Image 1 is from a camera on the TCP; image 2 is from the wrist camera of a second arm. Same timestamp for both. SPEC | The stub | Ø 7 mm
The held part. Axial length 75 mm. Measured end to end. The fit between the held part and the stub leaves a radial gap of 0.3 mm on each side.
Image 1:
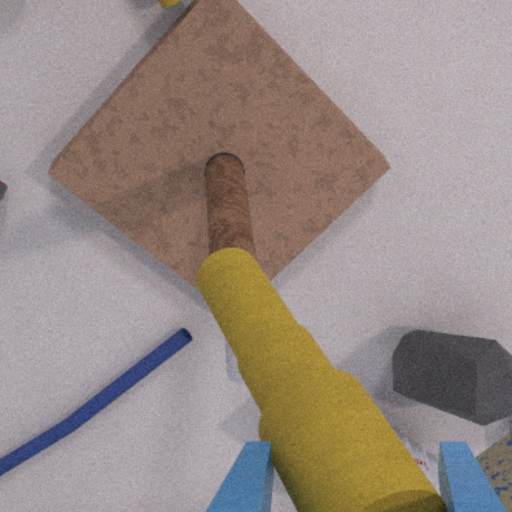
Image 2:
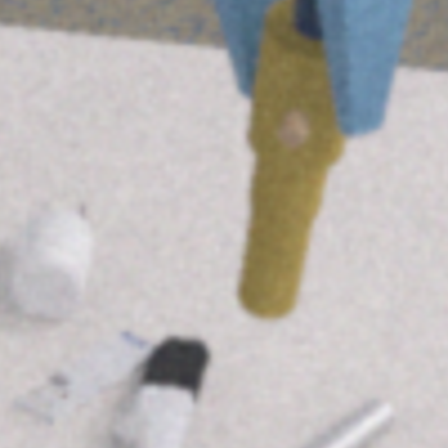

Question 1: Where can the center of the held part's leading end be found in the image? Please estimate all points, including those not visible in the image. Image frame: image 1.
(227, 275)
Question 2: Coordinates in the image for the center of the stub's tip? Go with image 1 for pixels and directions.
(243, 370)
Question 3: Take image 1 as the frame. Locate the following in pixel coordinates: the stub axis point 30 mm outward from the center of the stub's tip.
(251, 462)
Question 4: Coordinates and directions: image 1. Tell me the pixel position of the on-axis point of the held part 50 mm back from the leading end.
(342, 463)
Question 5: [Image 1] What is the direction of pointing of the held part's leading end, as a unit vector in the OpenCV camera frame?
[-0.42, -0.60, 0.69]
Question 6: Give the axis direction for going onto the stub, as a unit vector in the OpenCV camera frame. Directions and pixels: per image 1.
[-0.16, -0.58, 0.80]
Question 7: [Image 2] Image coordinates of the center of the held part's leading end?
(266, 298)
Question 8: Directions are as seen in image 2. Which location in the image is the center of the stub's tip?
(129, 424)
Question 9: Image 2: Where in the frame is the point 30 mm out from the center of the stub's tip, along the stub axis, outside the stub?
(126, 284)
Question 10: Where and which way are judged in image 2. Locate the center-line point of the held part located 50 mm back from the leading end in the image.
(304, 93)
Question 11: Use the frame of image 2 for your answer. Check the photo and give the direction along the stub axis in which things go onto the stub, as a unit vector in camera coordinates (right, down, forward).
[0.03, 0.83, 0.56]
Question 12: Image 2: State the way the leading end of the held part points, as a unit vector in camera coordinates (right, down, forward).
[-0.04, 0.65, 0.76]
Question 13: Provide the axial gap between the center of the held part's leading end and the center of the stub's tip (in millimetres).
15.1 mm
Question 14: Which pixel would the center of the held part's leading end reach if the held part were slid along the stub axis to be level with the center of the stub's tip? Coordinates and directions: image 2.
(264, 364)
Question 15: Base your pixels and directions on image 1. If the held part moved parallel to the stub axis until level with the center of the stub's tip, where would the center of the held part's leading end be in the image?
(224, 238)
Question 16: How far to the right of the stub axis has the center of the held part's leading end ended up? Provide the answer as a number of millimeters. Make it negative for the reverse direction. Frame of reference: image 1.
-1.4
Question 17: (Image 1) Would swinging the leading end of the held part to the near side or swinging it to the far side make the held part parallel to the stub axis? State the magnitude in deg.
Far side, 4.4°
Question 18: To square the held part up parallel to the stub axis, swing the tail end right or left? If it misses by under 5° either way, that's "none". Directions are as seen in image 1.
Left
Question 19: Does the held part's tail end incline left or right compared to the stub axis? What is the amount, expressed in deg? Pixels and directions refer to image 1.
Right, 15.3°
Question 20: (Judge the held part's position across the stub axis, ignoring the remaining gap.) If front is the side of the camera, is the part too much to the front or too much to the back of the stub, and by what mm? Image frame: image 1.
Too much to the front, 31.0 mm.
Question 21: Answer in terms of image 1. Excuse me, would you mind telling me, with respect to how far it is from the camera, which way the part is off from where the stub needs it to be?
Too near the camera
